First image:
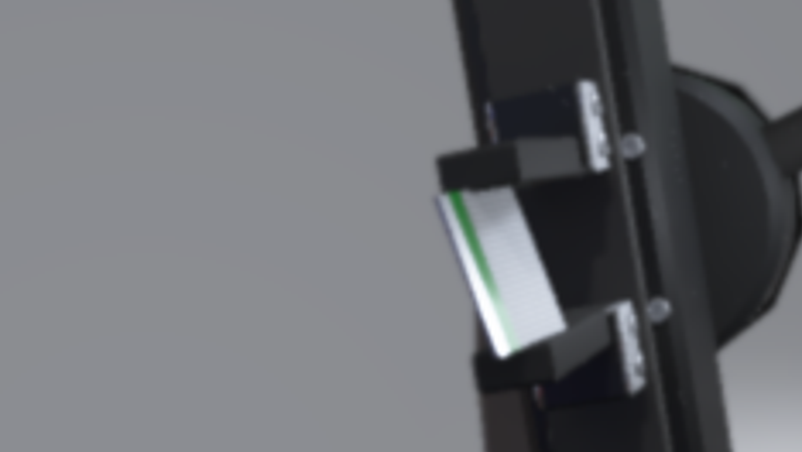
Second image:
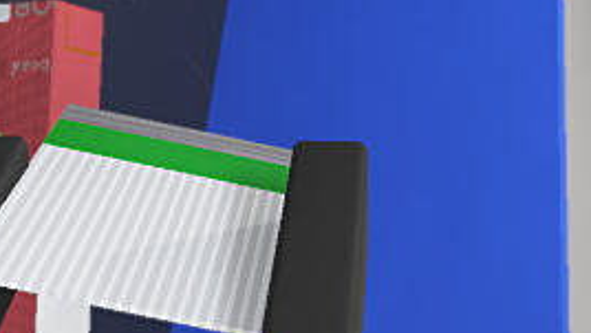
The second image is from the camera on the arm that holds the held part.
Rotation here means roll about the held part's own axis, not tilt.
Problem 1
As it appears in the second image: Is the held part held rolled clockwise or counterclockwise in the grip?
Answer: Clockwise
